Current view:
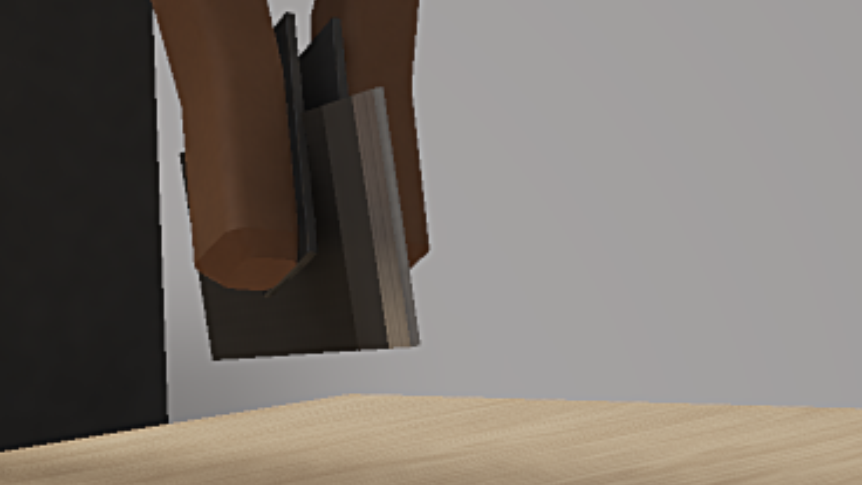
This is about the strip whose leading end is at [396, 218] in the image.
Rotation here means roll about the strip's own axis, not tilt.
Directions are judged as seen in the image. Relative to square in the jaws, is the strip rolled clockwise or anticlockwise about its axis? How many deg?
anticlockwise, 14 deg
